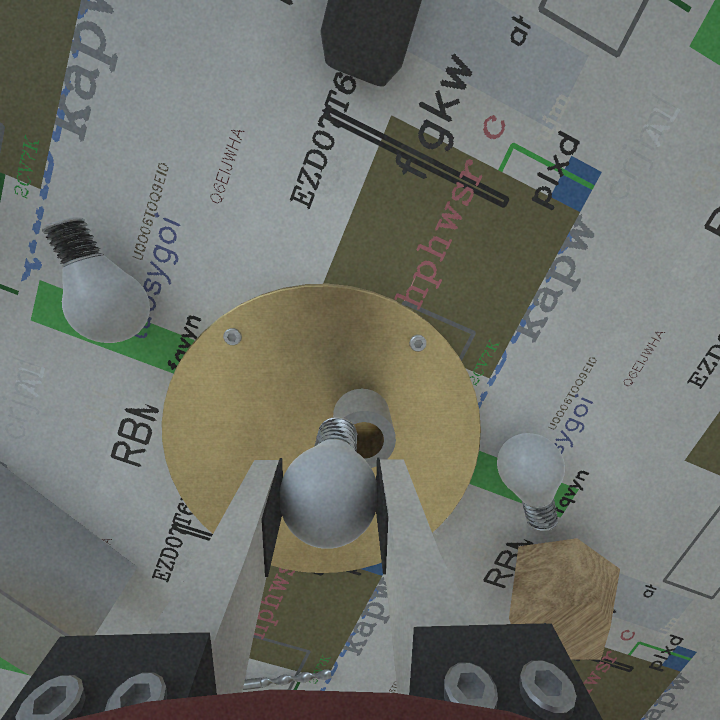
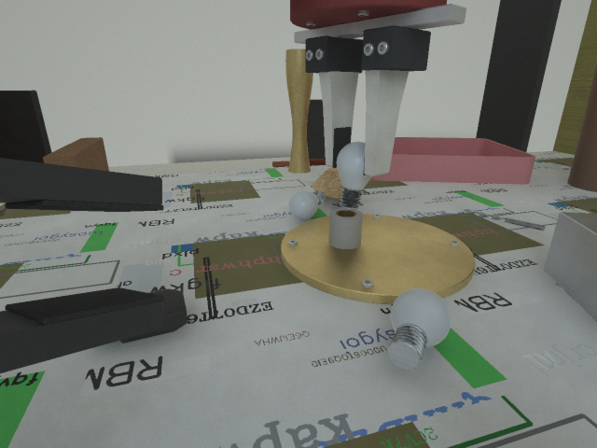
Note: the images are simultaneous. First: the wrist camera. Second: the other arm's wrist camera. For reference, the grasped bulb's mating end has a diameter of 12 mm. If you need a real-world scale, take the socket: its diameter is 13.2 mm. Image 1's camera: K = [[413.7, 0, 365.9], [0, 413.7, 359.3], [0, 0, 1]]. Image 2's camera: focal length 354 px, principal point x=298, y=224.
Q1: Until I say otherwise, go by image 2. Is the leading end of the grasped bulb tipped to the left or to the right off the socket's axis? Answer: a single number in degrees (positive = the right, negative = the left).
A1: -7
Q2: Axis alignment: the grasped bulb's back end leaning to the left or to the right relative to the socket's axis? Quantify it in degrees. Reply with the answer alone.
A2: right, 7°
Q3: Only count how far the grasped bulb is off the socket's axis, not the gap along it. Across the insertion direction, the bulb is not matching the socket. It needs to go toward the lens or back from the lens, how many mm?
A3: Back from the lens, 10.7 mm.
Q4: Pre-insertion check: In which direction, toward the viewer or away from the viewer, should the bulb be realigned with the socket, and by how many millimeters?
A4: Away from the viewer, 10.7 mm
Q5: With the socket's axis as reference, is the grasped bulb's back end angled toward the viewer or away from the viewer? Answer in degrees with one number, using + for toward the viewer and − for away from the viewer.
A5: -3
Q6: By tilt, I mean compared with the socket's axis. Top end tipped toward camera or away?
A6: away
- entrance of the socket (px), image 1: x=363, y=440
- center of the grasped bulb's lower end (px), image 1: x=337, y=432
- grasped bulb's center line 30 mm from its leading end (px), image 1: x=327, y=505
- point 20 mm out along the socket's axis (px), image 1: x=366, y=474
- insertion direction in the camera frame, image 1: [-0.05, -0.29, 0.96]
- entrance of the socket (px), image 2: x=346, y=213
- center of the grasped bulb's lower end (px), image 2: x=348, y=206
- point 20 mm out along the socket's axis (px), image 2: x=347, y=182
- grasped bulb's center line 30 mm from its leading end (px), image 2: x=358, y=156
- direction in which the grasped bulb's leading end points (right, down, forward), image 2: [-0.13, 0.94, 0.32]
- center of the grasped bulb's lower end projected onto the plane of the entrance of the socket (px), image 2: x=348, y=219
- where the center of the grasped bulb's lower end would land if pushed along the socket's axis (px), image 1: x=338, y=421
